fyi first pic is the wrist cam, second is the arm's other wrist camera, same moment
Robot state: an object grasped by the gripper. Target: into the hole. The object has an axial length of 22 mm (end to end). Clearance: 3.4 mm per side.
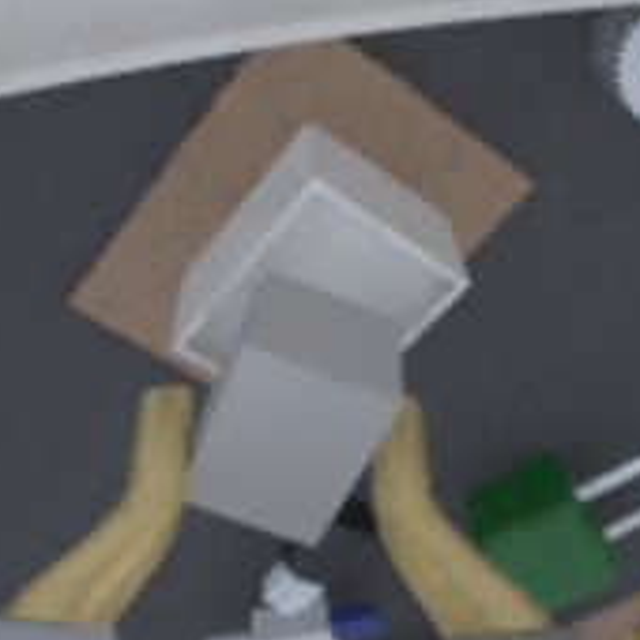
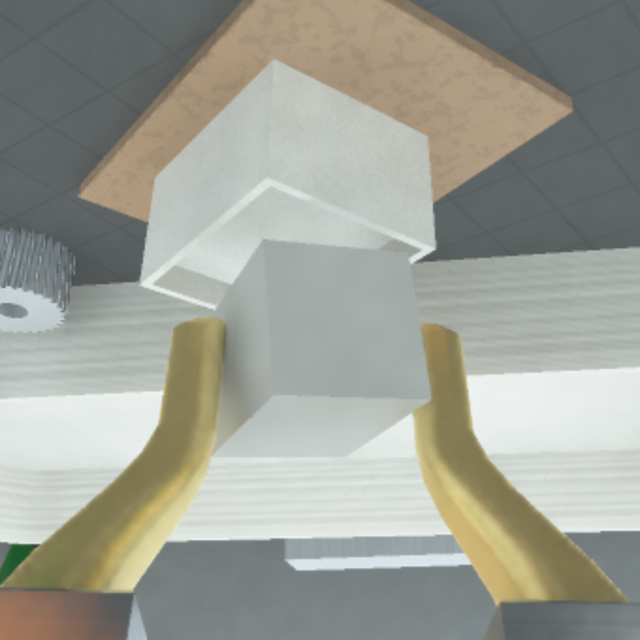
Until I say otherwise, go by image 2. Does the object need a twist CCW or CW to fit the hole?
It needs a 15° twist CW.

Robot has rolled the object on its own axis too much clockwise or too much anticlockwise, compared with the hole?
anticlockwise

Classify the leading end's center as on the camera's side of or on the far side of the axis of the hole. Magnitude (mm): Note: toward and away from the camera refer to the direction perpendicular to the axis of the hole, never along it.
Camera's side, 5.5 mm

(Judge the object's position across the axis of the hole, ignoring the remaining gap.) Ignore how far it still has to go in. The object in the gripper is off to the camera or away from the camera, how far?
To the camera, 5.5 mm.

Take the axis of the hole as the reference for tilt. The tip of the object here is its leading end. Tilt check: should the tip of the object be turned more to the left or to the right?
right

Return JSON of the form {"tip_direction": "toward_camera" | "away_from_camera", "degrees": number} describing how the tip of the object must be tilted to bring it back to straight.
{"tip_direction": "away_from_camera", "degrees": 4}

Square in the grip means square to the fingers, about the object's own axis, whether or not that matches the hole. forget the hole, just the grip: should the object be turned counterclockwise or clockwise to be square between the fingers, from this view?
counterclockwise

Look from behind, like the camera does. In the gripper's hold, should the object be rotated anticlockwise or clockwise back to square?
It should be rotated anticlockwise by 19 degrees.

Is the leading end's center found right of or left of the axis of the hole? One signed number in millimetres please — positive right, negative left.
3.3

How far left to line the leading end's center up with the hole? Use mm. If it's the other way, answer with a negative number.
3.3
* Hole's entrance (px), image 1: (317, 317)
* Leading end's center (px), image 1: (296, 368)
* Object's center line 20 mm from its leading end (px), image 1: (283, 445)
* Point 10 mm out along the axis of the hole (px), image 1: (319, 354)
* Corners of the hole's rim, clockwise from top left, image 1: (315, 189), (457, 285), (318, 423), (182, 347)
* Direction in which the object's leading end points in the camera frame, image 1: [0.11, -0.46, 0.88]
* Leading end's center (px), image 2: (301, 290)
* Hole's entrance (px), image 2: (281, 267)
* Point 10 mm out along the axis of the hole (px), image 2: (279, 322)
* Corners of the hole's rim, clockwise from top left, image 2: (150, 284), (270, 185), (422, 249), (290, 330)
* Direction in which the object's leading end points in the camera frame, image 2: [-0.09, -0.87, 0.49]
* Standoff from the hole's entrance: 7.0 mm
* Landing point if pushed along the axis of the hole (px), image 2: (302, 251)
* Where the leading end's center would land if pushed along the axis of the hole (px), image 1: (295, 343)

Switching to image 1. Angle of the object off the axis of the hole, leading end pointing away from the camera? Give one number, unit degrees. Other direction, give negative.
5

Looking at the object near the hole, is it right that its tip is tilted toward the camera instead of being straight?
No
